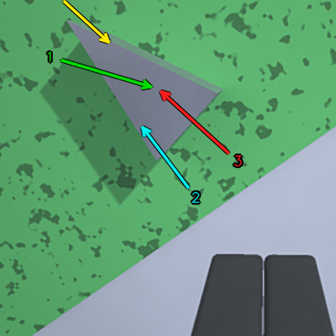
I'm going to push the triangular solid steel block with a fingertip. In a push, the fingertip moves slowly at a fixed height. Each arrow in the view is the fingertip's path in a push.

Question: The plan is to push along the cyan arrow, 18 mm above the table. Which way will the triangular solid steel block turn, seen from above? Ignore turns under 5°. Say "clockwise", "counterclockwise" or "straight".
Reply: clockwise
